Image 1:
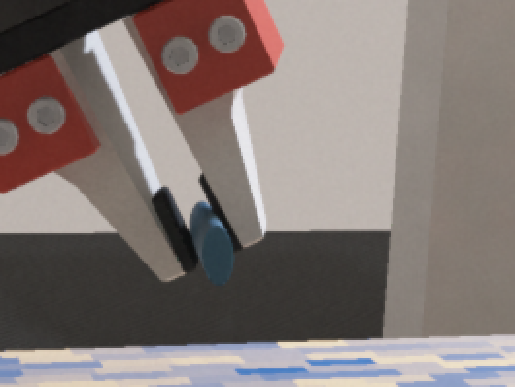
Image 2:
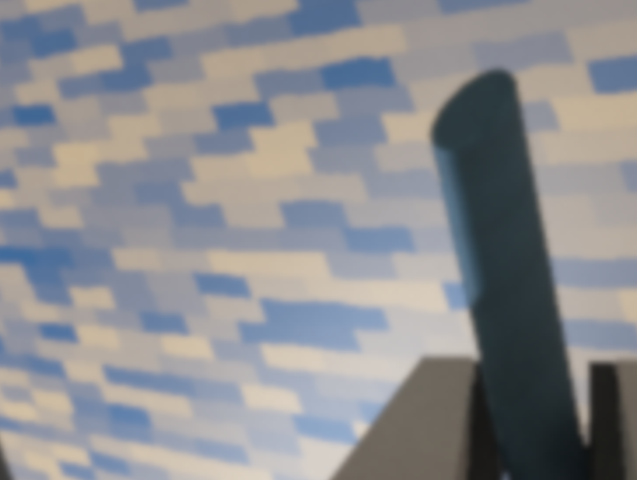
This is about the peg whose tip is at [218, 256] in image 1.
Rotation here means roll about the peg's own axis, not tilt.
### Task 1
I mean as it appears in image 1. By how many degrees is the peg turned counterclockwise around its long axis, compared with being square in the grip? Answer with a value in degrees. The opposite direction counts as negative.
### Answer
-21
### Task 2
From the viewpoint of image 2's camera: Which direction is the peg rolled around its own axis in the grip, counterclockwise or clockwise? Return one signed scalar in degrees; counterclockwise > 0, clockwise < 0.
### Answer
-21
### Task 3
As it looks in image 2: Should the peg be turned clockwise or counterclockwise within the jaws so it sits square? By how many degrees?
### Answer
Counterclockwise, 21°
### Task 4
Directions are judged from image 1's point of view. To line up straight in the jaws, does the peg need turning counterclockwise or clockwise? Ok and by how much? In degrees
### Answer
Counterclockwise, 21°
